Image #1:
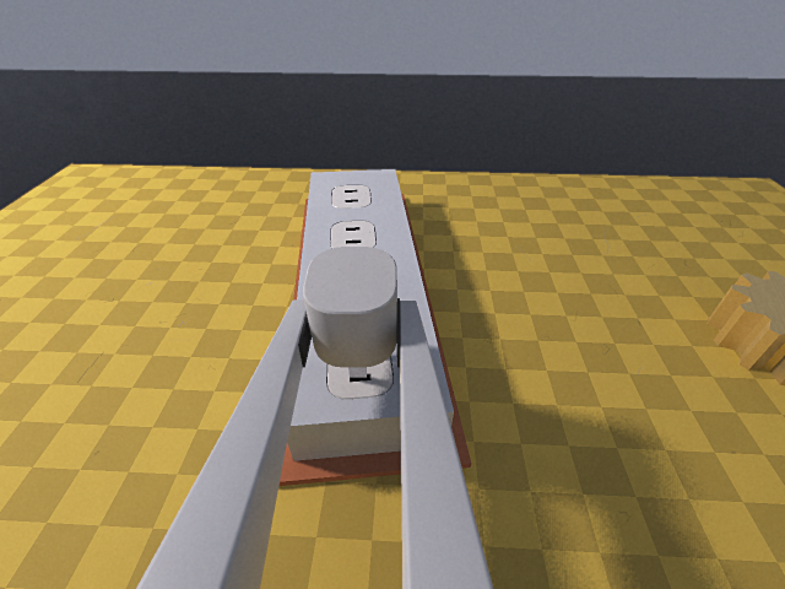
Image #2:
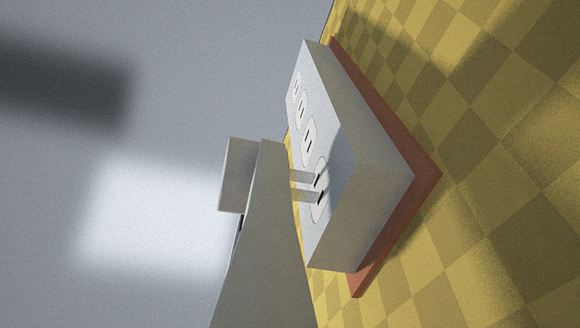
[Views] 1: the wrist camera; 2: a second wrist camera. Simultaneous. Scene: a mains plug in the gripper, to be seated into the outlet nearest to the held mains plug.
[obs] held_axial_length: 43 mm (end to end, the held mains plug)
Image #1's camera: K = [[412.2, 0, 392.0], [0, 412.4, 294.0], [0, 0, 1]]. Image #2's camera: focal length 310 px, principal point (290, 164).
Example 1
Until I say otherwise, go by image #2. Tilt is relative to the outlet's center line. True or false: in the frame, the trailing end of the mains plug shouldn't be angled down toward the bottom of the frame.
True

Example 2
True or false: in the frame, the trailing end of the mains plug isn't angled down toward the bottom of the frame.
False

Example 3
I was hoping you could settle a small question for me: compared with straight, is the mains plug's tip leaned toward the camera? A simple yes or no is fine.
No

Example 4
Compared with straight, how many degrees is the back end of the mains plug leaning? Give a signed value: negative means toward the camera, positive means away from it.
-2°

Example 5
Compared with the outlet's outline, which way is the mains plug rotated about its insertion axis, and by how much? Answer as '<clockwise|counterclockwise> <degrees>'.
clockwise 6

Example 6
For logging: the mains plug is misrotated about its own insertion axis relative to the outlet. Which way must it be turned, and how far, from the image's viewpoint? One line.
counterclockwise 6 degrees
